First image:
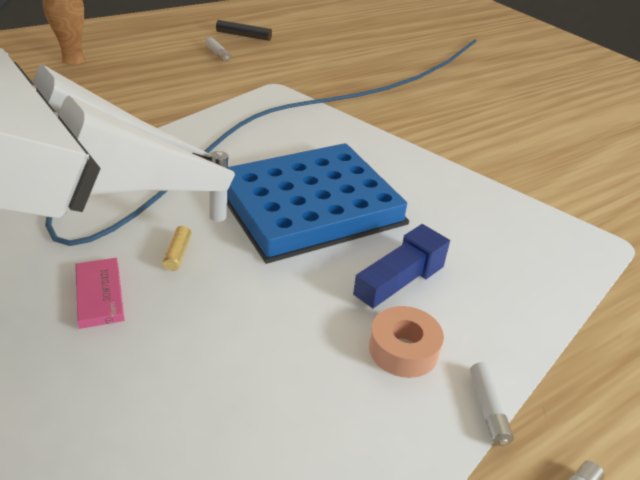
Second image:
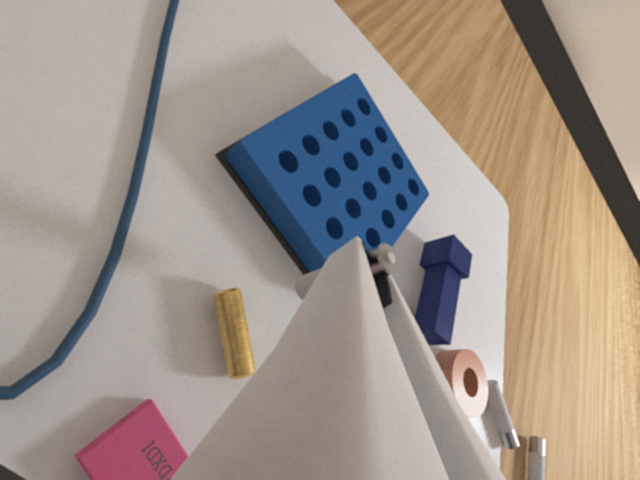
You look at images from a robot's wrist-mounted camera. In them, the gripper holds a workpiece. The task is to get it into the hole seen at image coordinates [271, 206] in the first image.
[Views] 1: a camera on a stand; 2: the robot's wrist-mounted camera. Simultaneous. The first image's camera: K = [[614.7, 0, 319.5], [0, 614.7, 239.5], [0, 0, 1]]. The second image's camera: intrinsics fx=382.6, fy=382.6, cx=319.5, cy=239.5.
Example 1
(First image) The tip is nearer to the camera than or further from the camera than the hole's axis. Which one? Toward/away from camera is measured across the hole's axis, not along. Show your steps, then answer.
The first image: tip at (217, 217), hole at (271, 206)
The second image: tip at (304, 288), hole at (334, 228)
Let g be the gap along the axis, d the offset away from the first image's camera, and s the offset to the right in the first image
s ≈ -34.9 mm
In the first image it looks -7.5 mm out along the axis: 0.81 g + 0.58 d + 0.03 s = -7.5
In the second image it looks 18.3 mm across the axis (down is positive): -1.0 d + 0.06 s = 18.3
Solving: g = 6.6 mm, d = -20.4 mm
Answer: nearer
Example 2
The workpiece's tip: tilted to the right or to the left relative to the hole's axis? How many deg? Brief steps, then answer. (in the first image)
Tip at (217, 217)
30 mm back along its center line: (218, 175)
If it were straight, that would be at (215, 177)
The difference has a component of 2.9 px to the right
At about 1.69 px/mm, that's 2.9 / 1.69 = 1.7 mm
Its tail end leans asin(1.7 / 30) = 3° that way, so its tip points to the left
Answer: 3 deg left
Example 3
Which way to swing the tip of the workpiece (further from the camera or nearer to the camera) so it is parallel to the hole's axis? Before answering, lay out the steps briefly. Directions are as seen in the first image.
Tip at (217, 217)
30 mm back along its center line: (218, 175)
If it were straight, that would be at (215, 177)
The difference has a component of 1.8 px further from the camera
At about 0.91 px/mm, that's 1.8 / 0.91 = 2.0 mm
Its tail end leans asin(2.0 / 30) = 4° that way, so its tip points nearer to the camera
Answer: further
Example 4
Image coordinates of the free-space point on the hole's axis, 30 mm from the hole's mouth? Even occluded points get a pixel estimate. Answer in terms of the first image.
(272, 168)
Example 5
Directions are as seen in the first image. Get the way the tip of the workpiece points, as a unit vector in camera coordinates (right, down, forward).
[-0.12, 0.82, 0.56]
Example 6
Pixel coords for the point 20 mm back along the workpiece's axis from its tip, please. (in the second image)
(338, 276)
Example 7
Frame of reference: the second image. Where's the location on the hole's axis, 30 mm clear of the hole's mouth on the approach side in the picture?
(381, 209)
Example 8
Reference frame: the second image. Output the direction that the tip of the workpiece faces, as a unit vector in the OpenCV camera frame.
[-0.65, 0.32, 0.69]
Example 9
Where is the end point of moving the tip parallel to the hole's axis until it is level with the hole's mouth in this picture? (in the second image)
(295, 291)
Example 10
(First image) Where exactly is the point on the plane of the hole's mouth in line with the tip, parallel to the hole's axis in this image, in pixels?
(218, 225)
